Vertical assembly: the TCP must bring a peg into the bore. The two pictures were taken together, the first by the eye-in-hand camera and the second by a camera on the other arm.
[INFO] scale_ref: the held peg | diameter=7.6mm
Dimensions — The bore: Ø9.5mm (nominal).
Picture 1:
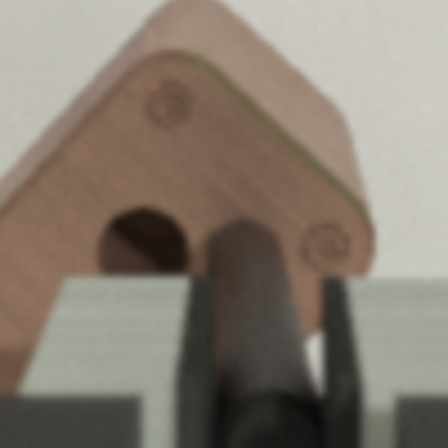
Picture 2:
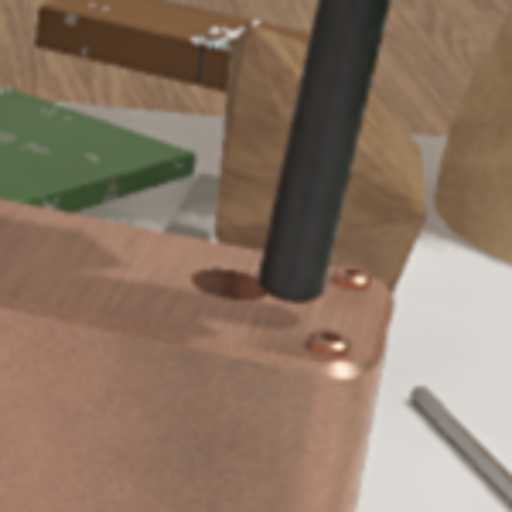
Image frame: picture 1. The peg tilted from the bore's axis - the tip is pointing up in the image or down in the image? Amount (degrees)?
2 degrees down
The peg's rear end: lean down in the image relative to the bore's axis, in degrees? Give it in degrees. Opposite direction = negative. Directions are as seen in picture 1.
-2
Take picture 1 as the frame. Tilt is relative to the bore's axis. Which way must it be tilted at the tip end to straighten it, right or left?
right
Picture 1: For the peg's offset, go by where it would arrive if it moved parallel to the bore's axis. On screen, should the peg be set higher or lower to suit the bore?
lower
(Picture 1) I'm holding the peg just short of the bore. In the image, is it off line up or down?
up
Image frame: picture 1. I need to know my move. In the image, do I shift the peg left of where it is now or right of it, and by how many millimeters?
Left of it, 10.1 mm
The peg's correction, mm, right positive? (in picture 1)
-10.1 mm
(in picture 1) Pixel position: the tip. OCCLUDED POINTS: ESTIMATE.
[243, 255]
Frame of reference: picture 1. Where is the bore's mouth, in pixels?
[143, 253]
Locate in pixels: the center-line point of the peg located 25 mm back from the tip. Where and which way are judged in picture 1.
[254, 325]
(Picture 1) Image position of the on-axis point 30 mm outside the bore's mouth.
[118, 348]
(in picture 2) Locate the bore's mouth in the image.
[230, 284]
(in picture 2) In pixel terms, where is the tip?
[288, 291]
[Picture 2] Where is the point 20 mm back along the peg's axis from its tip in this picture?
[326, 125]
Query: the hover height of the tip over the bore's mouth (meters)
0.0032
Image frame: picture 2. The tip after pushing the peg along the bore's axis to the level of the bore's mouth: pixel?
[284, 318]
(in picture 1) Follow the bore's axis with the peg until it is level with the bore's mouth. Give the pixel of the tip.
[243, 246]
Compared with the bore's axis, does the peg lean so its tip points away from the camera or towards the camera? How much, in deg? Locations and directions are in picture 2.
1 degree away
